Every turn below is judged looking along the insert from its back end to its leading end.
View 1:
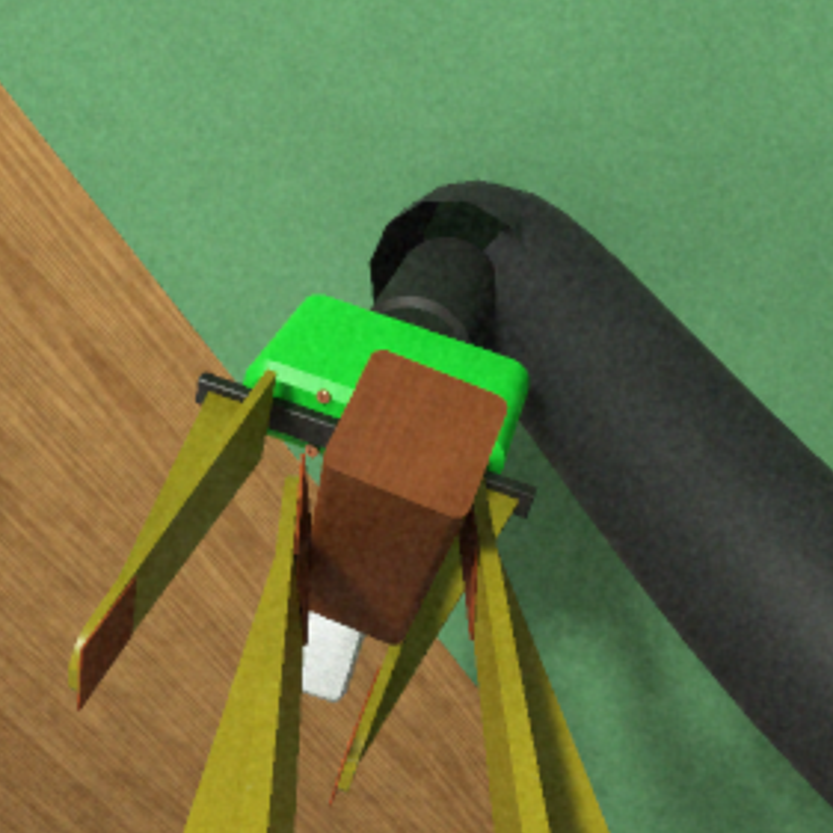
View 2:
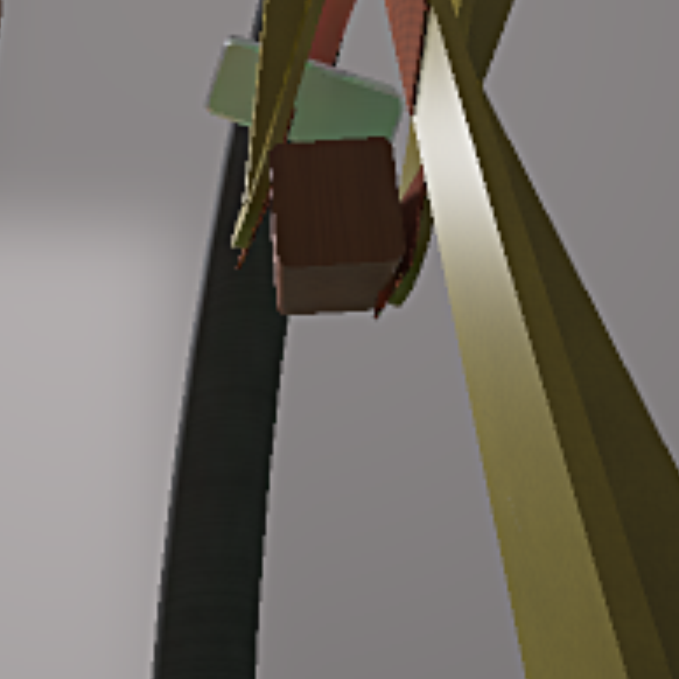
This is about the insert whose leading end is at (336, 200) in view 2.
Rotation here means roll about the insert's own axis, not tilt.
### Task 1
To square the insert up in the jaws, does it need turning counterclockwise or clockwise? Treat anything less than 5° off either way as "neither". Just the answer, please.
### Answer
counterclockwise
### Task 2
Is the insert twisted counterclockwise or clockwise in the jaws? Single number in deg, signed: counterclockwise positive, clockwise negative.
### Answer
-22
